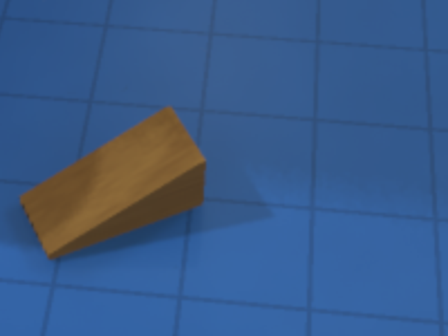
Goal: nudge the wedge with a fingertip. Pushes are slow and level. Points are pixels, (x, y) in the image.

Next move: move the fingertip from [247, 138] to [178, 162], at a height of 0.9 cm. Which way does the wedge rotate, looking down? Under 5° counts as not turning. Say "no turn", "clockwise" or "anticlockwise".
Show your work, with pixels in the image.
In the image, it goes mostly left.
The center of mass is at [130, 181].
The push's line passes through the center of mass.
Pushing left, through the center of mass, slides it with almost no turn.
Answer: no turn
